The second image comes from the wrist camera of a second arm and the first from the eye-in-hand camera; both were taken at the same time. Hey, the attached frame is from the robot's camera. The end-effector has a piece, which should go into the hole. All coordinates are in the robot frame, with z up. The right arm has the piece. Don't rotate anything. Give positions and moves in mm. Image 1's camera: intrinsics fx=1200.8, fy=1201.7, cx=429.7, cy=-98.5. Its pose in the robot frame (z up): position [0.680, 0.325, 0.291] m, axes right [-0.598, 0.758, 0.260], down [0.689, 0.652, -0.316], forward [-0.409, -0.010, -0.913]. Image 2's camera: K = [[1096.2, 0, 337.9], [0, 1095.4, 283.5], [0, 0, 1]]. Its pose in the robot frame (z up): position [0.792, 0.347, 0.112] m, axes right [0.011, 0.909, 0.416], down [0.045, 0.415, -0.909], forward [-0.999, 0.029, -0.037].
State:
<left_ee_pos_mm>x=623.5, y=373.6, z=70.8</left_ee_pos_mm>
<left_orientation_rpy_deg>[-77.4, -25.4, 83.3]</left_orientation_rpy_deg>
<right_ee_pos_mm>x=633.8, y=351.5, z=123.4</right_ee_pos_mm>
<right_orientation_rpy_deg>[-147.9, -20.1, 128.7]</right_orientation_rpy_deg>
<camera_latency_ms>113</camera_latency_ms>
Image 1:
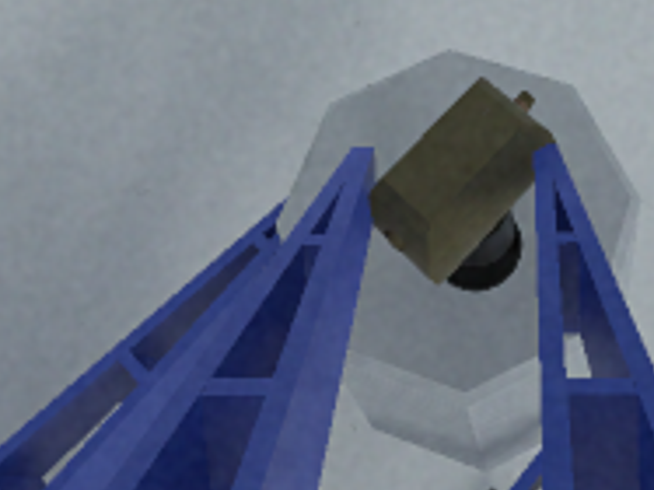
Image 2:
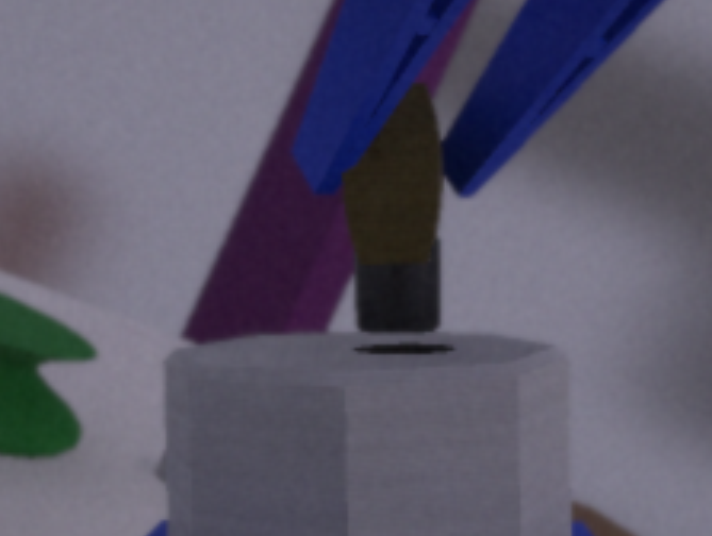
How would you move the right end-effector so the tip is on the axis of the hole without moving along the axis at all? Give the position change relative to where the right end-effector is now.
x=1.5, y=0.7, z=0.4
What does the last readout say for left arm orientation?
[-77.4, -25.4, 83.3]
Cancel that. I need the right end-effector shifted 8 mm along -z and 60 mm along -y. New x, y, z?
x=633.8, y=291.5, z=115.4
